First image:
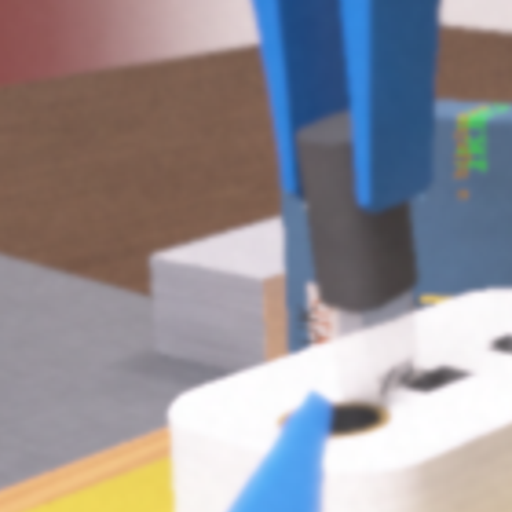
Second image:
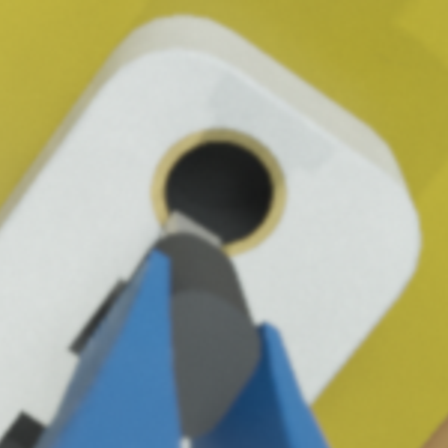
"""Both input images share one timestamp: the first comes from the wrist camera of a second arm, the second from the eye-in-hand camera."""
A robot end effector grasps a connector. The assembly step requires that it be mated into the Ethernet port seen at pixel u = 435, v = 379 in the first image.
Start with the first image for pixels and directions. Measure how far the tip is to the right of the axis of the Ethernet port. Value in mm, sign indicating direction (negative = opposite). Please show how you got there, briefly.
Tip at (380, 386), Ethernet port at (435, 379)
Gap along the axis ≈ 2.3 mm
Pushed straight in, it lands at (381, 400)
Its miss has a component of 54.5 px to the left
Scale that way ≈ 6.65 px/mm
Offset = 54.5 / 6.65 = 8.2 mm
Final answer: -8.2
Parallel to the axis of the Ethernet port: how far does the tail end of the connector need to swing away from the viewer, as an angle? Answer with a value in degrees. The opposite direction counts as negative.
6
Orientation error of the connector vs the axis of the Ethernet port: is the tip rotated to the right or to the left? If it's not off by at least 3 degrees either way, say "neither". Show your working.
Tip at (380, 386)
30 mm back along its center line: (356, 195)
If it were straight, that would be at (374, 188)
The difference has a component of 17.7 px to the left
At about 6.99 px/mm, that's 17.7 / 6.99 = 2.5 mm
Its tail end leans asin(2.5 / 30) = 5° that way, so its tip points to the right
Final answer: Right
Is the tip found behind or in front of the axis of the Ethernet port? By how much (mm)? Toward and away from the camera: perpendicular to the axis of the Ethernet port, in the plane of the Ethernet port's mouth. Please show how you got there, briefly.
The first image: tip at (380, 386), Ethernet port at (435, 379)
The second image: tip at (170, 262), Ethernet port at (115, 329)
Let g be the gap along the axis, d the offset away from the first image's camera, and s the offset to the right in the first image
s ≈ -8.2 mm
In the first image it looks -0.8 mm out along the axis: 0.95 g + 0.32 d = -0.8
In the second image it looks -9.2 mm out along the axis: 0.4 g + 0.88 d + 0.25 s = -9.2
Solving: g = 2.2 mm, d = -9.1 mm
Final answer: In front, 9.1 mm
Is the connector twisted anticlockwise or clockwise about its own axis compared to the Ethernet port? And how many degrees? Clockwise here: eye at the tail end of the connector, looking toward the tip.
Anticlockwise, 2 degrees
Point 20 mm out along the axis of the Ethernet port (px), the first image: (432, 253)
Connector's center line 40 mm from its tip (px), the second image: (187, 365)
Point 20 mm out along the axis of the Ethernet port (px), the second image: (104, 398)
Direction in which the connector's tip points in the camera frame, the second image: [-0.05, -0.16, 0.99]
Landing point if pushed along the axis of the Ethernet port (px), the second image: (171, 256)
